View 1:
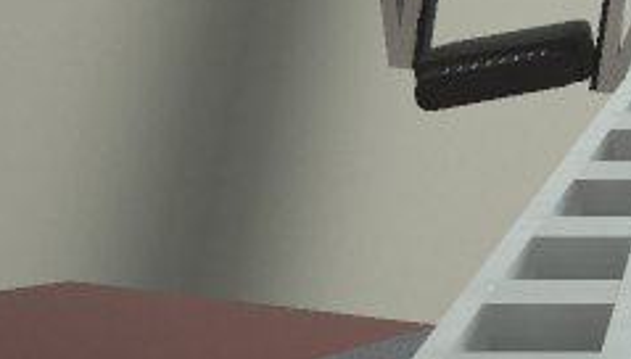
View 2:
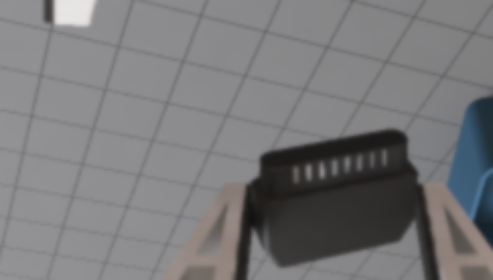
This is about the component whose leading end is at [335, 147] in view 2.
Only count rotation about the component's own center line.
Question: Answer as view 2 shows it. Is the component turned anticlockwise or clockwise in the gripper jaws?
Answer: Anticlockwise

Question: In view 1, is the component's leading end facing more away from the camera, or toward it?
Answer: Toward

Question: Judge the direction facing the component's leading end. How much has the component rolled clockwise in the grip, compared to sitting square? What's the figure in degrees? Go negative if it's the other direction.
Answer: -18.4

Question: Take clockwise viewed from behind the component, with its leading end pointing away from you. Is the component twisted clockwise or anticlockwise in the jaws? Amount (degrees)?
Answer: Clockwise, 18.4°
